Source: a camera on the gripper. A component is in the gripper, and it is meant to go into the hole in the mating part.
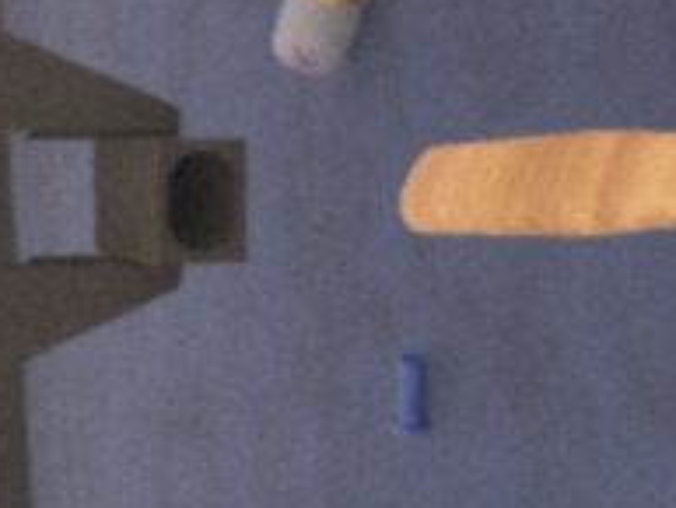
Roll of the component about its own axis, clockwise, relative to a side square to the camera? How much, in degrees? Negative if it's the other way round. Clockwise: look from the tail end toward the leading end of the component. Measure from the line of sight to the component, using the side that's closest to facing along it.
+28
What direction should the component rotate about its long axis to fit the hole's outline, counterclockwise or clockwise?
Counterclockwise
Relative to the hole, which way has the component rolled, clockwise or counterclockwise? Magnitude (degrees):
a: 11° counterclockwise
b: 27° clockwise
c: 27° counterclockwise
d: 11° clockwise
b
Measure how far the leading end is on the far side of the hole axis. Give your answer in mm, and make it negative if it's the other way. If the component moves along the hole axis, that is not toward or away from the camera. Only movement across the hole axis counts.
+11.6
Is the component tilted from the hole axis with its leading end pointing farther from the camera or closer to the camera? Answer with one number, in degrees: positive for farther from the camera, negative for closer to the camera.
0
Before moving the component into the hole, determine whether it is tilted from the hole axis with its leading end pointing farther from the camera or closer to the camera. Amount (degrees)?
0°
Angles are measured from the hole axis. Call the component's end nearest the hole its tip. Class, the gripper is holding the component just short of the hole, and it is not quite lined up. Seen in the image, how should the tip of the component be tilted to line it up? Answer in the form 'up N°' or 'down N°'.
up 2°
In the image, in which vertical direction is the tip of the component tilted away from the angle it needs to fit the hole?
Down
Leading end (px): (418, 190)
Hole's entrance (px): (202, 201)
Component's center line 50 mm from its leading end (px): (632, 181)
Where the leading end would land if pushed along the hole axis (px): (264, 183)
